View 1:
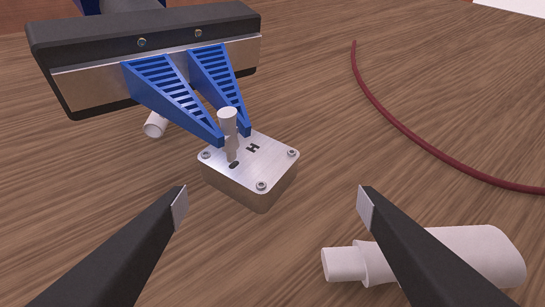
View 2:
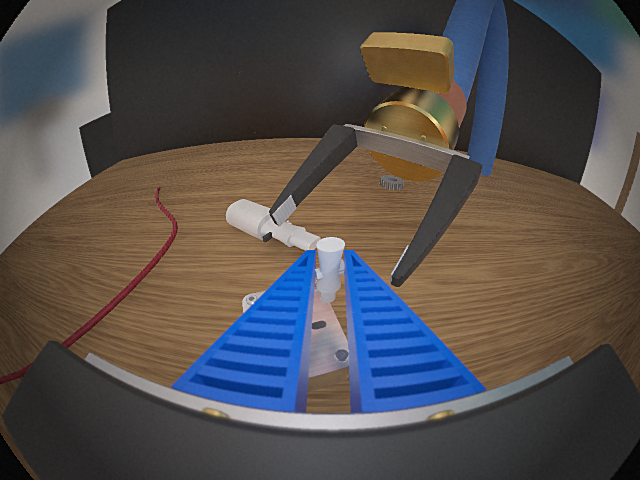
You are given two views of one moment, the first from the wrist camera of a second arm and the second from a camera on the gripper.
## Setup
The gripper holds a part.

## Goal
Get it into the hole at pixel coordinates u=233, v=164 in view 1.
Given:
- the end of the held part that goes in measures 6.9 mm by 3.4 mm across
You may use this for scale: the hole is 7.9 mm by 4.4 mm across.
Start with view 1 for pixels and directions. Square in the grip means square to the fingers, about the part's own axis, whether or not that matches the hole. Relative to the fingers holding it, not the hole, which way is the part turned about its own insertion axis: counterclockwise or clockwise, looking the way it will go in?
Counterclockwise
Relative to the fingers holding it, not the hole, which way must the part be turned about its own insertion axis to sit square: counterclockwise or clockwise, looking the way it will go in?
Clockwise
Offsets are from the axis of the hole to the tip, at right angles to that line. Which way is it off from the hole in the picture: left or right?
Left
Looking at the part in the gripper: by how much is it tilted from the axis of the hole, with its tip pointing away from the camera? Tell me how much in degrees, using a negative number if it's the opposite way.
0
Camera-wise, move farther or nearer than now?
Farther
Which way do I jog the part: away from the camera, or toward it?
away
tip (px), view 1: [232, 159]
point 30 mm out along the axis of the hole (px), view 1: [230, 126]
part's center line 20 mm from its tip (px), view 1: [229, 132]
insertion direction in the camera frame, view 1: [-0.03, 0.73, 0.69]
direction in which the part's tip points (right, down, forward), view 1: [-0.03, 0.73, 0.68]
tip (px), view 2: [327, 300]
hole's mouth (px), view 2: [318, 325]
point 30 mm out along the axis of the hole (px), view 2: [318, 282]
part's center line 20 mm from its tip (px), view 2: [329, 268]
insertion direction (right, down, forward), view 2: [-0.01, 0.82, 0.57]
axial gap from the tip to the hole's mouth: 12 mm
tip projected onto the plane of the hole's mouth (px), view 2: [327, 315]
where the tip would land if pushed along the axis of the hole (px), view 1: [233, 173]
